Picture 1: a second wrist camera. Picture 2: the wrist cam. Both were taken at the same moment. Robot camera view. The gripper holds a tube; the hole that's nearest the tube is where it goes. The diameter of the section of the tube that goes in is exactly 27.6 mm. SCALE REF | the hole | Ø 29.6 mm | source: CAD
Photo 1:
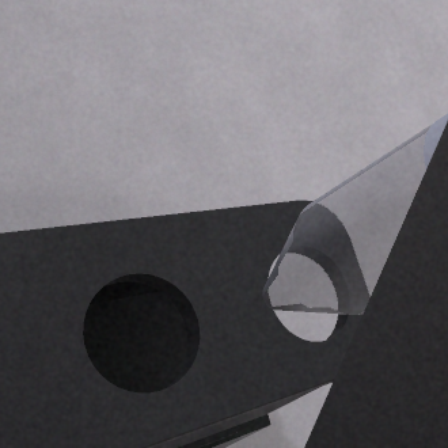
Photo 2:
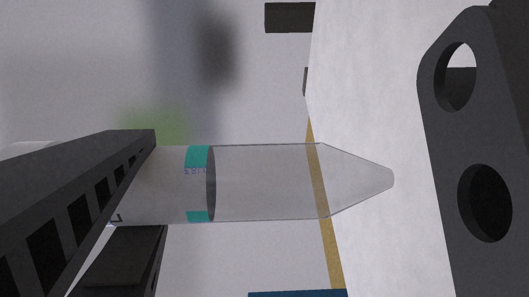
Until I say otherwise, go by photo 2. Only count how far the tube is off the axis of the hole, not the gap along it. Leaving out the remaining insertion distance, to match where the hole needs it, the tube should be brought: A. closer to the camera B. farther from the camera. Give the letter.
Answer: B

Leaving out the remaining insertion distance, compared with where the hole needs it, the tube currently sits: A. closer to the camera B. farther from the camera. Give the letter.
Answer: A

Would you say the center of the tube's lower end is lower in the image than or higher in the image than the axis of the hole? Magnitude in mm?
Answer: 10 mm higher

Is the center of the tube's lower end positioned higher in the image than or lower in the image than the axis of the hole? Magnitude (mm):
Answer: 10 mm higher
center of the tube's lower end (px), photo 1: (275, 295)
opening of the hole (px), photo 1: (144, 331)
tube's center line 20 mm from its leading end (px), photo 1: (330, 262)
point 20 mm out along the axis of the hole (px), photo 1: (192, 301)
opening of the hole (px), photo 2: (481, 202)
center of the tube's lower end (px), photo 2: (390, 178)
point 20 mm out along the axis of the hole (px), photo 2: (429, 204)
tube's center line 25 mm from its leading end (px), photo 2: (321, 180)
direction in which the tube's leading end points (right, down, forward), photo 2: [1.00, -0.03, 0.04]
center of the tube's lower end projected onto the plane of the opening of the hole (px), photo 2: (488, 175)
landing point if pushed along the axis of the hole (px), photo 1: (184, 349)
